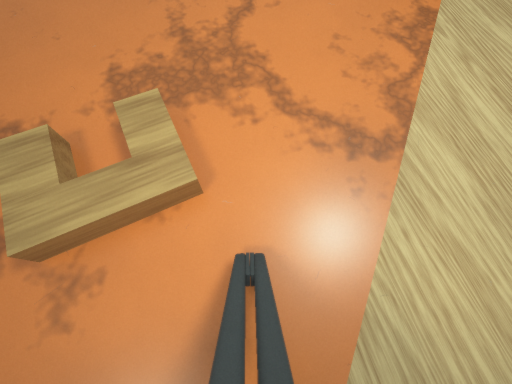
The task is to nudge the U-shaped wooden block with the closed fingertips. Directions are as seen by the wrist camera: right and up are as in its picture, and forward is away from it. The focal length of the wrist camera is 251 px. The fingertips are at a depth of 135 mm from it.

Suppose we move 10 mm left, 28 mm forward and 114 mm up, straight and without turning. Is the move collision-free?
Yes

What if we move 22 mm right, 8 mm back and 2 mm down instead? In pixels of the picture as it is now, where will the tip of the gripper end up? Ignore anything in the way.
[292, 265]

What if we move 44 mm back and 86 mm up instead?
[246, 53]

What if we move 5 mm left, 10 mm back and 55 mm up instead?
[239, 153]
